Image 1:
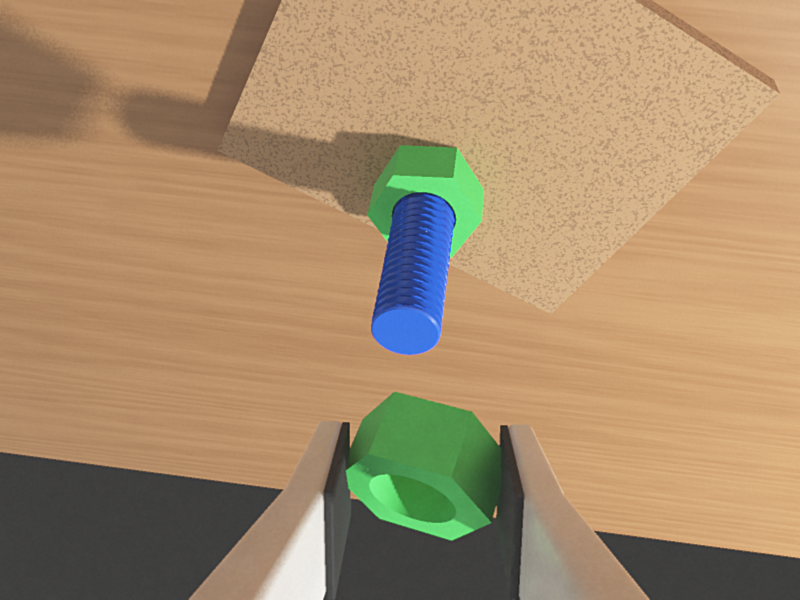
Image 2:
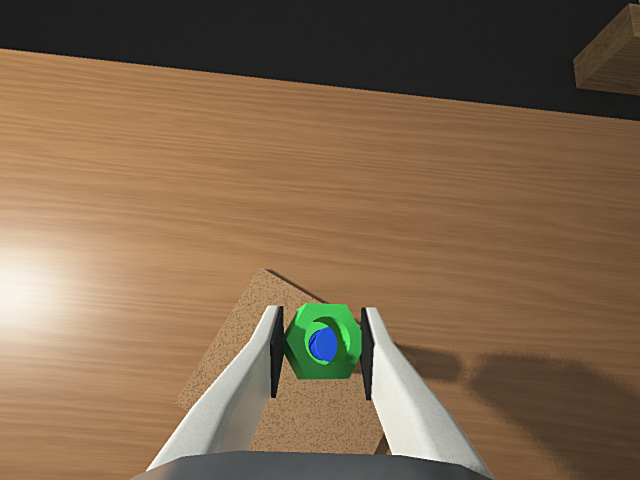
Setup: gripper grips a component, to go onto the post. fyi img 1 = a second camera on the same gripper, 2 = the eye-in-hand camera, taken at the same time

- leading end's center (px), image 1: (434, 436)
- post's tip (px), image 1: (405, 332)
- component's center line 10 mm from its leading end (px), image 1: (418, 482)
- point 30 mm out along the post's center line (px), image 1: (386, 447)
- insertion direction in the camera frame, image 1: [0.12, -0.70, 0.70]
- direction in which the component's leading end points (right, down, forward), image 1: [0.32, -0.73, 0.60]
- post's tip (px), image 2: (331, 344)
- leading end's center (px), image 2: (316, 343)
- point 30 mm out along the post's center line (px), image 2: (341, 343)
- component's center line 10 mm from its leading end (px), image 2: (324, 341)
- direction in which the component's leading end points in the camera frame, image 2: [-0.28, 0.33, 0.90]
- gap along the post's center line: 2.67 cm
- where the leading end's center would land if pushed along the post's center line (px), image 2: (312, 344)
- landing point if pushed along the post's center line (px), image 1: (446, 335)
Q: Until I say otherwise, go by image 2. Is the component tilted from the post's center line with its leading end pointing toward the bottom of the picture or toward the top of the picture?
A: down
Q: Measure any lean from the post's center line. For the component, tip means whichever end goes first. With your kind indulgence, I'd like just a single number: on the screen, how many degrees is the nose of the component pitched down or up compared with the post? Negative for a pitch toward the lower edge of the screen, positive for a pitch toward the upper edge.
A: -5°
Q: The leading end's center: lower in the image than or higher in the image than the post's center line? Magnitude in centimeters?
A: 0.01 cm lower
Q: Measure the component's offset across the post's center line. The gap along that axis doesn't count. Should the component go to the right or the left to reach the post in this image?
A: The right
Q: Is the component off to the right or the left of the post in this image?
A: The left
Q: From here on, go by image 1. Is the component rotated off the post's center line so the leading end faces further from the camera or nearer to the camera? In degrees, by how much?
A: 6° nearer
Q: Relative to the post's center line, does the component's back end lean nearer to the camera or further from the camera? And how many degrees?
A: 6° further
